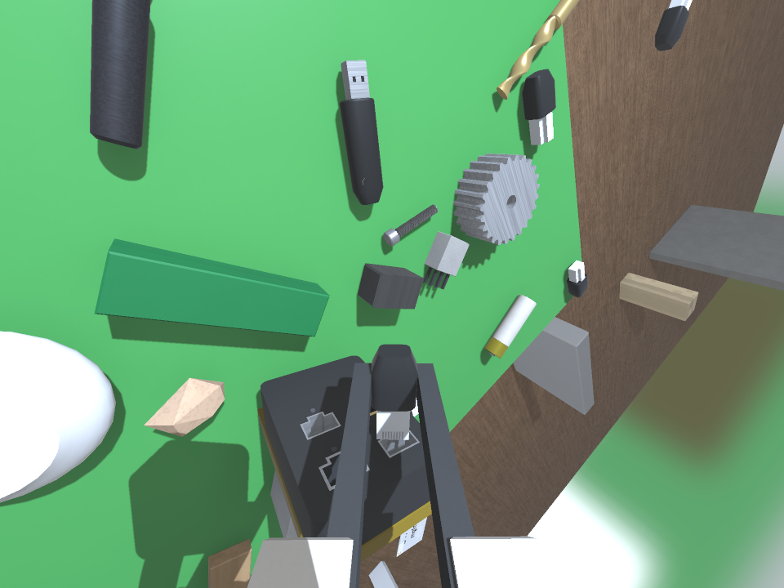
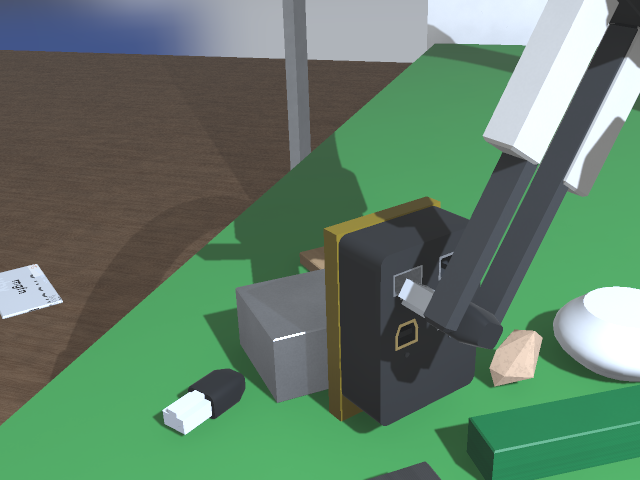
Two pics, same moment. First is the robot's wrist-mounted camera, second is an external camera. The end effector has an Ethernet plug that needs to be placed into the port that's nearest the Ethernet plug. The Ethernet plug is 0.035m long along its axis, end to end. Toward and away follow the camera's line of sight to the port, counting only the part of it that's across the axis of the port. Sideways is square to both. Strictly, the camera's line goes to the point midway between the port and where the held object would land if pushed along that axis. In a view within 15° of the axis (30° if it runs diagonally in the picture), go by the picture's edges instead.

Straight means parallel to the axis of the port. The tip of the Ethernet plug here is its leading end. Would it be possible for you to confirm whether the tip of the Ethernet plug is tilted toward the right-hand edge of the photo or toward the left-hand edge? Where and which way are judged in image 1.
It is tilted toward the right-hand edge.
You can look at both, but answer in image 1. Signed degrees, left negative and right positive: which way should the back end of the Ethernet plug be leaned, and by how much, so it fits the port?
+2°
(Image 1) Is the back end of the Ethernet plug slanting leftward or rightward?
It slants leftward.
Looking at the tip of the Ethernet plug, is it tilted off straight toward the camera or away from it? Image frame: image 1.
Toward
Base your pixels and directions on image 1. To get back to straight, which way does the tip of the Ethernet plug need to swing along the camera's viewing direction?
Away from the camera
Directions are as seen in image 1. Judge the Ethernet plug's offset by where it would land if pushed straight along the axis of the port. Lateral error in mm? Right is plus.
-2.6 mm
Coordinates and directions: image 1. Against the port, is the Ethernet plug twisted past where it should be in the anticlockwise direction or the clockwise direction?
clockwise
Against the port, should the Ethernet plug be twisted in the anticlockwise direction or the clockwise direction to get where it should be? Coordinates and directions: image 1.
anticlockwise
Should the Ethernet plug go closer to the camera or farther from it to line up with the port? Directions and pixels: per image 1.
Closer
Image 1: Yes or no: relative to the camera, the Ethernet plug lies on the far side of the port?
Yes
